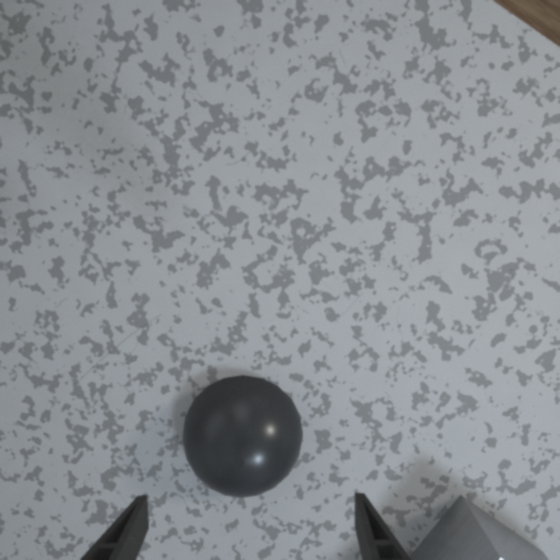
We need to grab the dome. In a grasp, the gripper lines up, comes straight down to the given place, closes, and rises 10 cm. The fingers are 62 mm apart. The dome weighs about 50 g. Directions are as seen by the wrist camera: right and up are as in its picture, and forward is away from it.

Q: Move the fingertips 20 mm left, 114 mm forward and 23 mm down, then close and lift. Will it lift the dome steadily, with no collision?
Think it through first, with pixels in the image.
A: Open fingertips: (167, 455) and (284, 453)
Their height above the table: 22 mm
Way in: a finger hits the dome at (284, 454).
Answer: No.

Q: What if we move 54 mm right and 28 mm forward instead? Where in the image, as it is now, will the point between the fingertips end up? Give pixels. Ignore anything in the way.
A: (407, 473)

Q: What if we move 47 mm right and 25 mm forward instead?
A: (388, 477)

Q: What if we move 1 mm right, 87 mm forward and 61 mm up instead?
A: (263, 297)

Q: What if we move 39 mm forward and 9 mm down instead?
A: (256, 487)

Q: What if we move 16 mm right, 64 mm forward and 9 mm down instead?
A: (298, 462)

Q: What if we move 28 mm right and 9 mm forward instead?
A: (340, 498)

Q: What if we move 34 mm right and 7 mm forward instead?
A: (360, 500)

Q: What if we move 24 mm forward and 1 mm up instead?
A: (255, 476)
